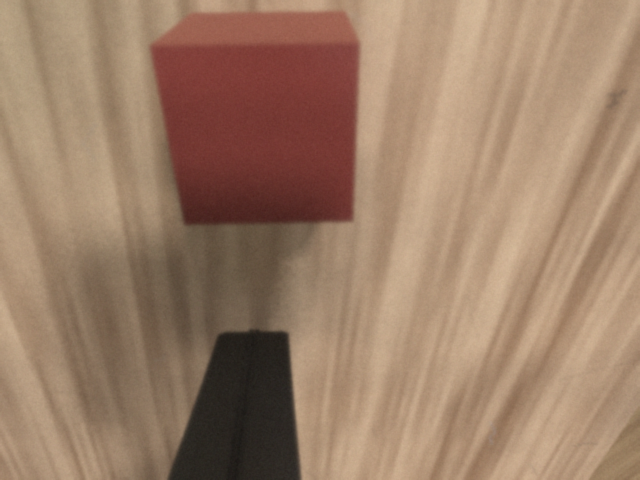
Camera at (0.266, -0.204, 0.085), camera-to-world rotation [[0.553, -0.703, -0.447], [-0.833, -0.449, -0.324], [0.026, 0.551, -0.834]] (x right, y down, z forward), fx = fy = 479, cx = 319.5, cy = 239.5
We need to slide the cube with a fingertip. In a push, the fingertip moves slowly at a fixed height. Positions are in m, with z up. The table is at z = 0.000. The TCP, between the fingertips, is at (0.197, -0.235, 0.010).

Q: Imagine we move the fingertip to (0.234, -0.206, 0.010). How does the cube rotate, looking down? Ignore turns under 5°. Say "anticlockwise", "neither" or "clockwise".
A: clockwise
